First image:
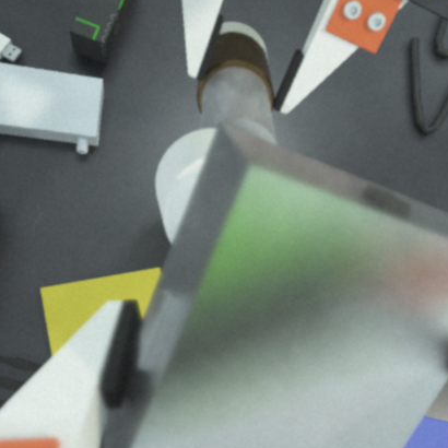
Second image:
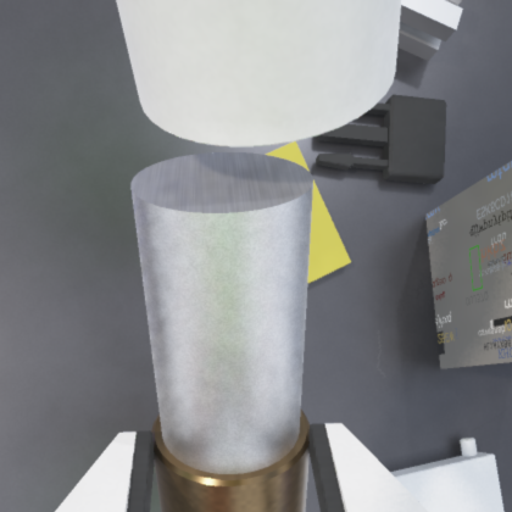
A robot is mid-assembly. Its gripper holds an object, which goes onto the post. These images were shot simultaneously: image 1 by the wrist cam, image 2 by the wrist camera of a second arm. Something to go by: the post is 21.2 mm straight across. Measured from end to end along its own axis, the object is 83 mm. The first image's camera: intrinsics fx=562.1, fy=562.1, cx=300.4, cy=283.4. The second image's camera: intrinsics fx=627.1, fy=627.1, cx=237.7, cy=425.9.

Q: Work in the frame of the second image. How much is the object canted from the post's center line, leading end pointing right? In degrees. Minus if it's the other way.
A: 5

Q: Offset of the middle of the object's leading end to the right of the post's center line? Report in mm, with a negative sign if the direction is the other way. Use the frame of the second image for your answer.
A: 5.1

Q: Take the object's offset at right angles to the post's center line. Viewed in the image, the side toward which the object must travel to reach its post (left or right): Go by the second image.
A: Left

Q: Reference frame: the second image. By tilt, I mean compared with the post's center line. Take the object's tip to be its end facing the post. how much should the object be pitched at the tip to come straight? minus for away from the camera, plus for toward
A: +14°

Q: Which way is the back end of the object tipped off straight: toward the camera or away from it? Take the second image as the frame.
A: The back end is tipped toward the camera.

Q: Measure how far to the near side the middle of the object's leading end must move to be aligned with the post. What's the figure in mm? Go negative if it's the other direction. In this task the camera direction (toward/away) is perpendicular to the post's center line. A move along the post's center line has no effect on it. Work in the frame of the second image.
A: 5.8

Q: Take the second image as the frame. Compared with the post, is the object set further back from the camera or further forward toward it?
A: Further back
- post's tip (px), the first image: (238, 155)
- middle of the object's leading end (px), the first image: (212, 184)
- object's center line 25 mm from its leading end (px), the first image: (231, 221)
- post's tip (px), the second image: (222, 179)
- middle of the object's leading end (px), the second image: (265, 78)
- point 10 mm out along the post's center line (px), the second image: (218, 83)
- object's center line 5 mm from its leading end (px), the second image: (261, 30)
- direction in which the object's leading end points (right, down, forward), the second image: [0.11, 0.59, 0.80]
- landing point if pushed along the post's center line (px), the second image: (264, 162)
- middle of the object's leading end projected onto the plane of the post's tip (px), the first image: (213, 166)
